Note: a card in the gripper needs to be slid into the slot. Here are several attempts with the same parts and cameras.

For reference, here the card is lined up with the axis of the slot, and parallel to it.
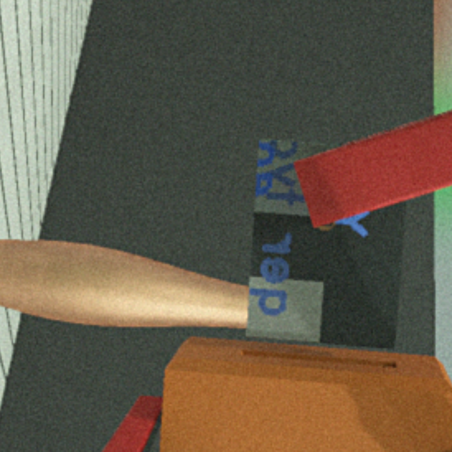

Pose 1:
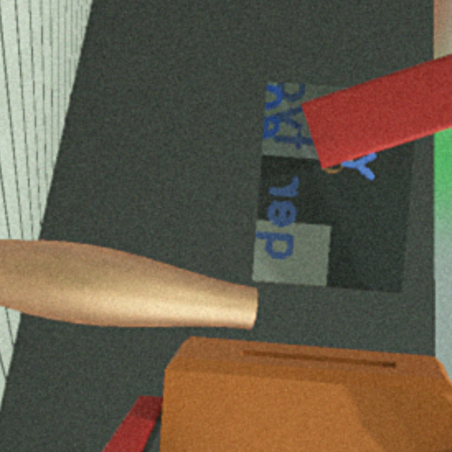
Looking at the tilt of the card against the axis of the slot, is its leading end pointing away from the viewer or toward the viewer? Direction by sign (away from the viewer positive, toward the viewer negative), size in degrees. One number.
0
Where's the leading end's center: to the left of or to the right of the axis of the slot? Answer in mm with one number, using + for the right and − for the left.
0.4
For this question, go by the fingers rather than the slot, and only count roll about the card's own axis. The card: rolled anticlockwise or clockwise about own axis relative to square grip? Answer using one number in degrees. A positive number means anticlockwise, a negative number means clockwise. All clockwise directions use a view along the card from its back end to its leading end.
0
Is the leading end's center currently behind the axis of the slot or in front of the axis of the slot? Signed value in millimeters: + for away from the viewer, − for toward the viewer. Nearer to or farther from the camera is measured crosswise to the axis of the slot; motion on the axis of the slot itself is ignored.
0.0
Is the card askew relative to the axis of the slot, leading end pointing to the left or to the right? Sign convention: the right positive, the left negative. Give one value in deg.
0
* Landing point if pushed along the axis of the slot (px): (321, 358)

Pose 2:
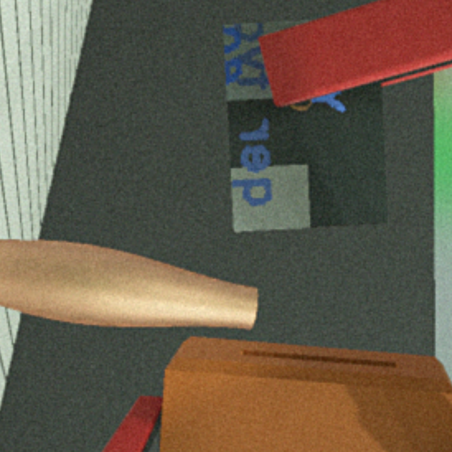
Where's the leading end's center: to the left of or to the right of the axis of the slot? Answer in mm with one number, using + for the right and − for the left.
-2.8
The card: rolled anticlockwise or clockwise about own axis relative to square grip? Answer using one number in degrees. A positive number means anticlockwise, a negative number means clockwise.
13
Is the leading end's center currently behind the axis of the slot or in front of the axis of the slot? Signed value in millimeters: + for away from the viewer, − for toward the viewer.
-3.6
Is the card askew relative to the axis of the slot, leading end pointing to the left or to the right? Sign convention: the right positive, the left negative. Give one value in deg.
7
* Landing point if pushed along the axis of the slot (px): (301, 363)

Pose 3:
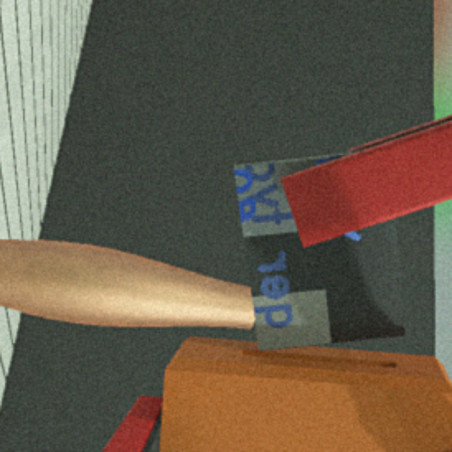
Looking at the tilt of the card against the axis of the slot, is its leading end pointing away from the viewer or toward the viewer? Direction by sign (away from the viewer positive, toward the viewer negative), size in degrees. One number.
16
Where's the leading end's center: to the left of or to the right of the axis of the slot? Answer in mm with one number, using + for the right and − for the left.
1.9
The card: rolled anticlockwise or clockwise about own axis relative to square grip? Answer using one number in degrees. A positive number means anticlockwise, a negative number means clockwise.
-3
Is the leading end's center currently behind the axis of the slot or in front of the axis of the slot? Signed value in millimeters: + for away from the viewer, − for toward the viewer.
2.5
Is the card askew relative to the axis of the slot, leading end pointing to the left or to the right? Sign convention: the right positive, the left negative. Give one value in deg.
9
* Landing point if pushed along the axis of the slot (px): (330, 355)

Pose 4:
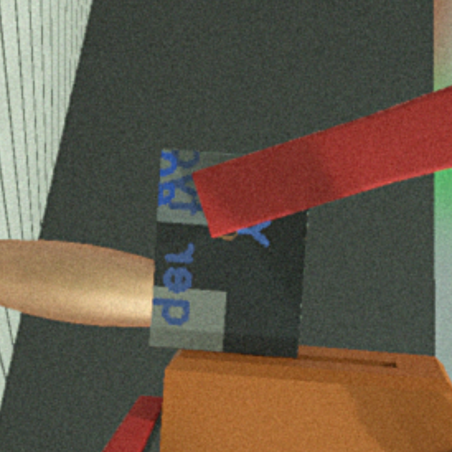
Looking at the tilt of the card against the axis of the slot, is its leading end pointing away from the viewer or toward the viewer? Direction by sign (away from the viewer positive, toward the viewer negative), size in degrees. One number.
0
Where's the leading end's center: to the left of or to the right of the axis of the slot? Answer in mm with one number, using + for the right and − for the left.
-15.4
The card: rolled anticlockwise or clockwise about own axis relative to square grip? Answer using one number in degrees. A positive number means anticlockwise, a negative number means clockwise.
0
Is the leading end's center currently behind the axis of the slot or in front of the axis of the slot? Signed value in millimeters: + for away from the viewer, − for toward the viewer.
0.0
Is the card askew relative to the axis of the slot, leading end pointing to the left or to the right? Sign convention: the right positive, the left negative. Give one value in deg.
0
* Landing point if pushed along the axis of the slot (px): (223, 352)

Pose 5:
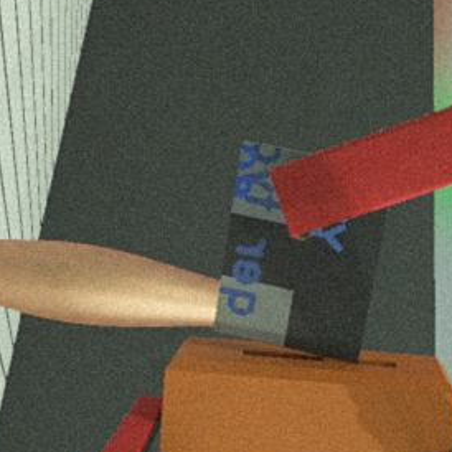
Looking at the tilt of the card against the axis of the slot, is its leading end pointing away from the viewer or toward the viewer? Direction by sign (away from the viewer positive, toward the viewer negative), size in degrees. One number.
9
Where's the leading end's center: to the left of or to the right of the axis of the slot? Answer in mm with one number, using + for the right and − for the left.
-5.6
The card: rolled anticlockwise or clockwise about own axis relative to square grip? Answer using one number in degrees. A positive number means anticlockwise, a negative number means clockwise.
-3
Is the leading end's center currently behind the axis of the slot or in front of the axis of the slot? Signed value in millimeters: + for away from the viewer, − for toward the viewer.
0.1
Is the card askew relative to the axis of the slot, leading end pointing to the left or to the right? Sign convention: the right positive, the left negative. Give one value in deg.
-6
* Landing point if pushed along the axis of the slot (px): (284, 355)
